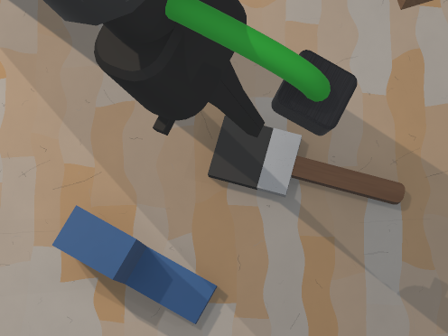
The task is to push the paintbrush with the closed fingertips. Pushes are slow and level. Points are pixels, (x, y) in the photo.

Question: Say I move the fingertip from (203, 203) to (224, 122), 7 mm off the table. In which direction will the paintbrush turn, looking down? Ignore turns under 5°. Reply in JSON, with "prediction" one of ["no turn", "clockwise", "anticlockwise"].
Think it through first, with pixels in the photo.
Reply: In the photo, it goes mostly up.
The center of mass is at (288, 165).
The push's line passes left of the center of mass.
Pushing up, left of the center of mass, turns it clockwise.
Answer: {"prediction": "clockwise"}
